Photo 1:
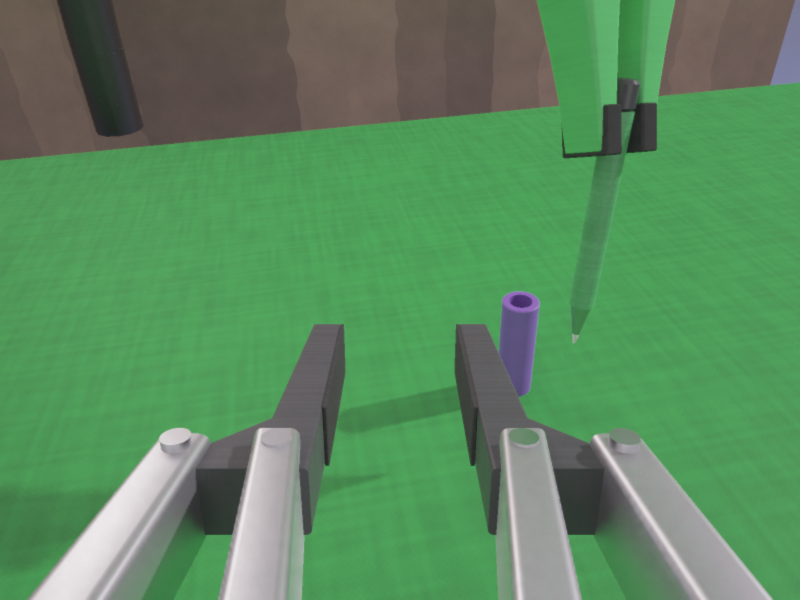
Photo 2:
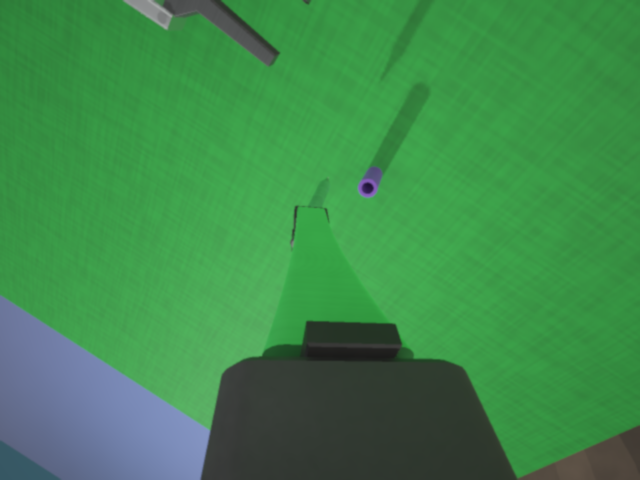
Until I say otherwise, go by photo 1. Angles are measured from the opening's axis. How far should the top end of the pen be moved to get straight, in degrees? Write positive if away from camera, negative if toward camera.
-10°
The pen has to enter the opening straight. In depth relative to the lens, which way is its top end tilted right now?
Away from the lens
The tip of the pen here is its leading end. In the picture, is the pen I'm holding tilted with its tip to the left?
Yes
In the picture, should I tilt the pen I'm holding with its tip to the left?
No
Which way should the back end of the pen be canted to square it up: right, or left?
It should be canted left.
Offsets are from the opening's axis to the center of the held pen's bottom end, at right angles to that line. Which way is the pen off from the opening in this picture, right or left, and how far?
Right, 20.5 mm
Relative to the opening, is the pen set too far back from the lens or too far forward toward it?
Too far forward toward the lens, 22.1 mm.
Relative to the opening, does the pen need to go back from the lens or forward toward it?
Back from the lens, 22.1 mm.
